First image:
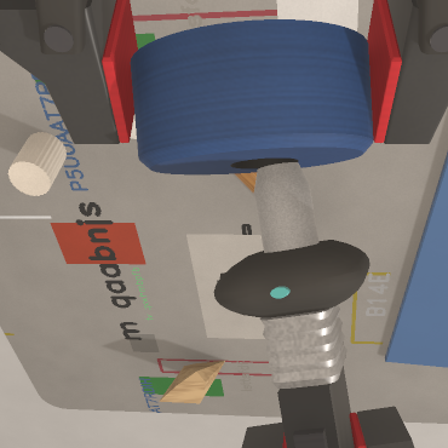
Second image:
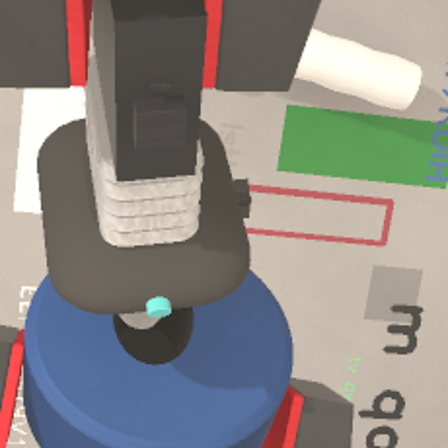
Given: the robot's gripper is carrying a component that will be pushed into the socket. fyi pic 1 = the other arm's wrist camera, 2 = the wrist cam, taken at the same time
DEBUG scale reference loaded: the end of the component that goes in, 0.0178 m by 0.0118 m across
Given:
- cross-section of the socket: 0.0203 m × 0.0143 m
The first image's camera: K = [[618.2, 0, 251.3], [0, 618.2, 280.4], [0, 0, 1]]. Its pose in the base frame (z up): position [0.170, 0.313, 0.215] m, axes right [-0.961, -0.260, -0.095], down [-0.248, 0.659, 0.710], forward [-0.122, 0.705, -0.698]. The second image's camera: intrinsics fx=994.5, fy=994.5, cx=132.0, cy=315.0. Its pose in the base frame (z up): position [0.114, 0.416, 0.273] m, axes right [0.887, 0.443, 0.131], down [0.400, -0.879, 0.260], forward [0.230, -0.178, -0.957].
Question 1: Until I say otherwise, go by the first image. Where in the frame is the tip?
(278, 166)

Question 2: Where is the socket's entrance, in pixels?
(264, 163)

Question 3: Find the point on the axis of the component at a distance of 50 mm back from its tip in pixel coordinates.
(316, 393)

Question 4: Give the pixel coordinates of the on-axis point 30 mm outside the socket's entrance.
(274, 306)

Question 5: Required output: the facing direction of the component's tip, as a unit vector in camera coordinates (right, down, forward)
[-0.17, -0.98, -0.08]

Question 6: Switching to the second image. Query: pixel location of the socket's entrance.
(153, 315)

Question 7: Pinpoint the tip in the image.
(138, 298)

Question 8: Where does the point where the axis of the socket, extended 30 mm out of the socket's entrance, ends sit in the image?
(177, 200)

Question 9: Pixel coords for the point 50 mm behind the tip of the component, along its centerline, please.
(141, 75)

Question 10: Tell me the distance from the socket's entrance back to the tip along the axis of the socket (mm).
1 mm

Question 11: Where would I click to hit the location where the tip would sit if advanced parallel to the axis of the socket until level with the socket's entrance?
(138, 300)

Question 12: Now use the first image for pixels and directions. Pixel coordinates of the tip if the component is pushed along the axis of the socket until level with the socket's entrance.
(277, 164)

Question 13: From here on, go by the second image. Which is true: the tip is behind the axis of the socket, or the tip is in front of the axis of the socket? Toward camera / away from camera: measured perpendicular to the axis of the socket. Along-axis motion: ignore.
behind

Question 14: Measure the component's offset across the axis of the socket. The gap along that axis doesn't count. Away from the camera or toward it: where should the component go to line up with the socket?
Toward it

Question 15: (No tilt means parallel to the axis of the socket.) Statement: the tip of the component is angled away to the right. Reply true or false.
true

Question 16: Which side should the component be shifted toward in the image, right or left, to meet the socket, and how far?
Right, 3 mm

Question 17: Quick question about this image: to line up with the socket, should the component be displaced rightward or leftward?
It should be displaced rightward.

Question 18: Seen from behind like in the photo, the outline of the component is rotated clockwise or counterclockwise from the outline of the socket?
counterclockwise

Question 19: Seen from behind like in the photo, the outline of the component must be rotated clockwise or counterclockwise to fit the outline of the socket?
clockwise

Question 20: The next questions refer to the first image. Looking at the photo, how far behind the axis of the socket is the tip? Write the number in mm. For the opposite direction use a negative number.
3

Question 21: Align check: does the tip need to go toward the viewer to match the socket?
yes
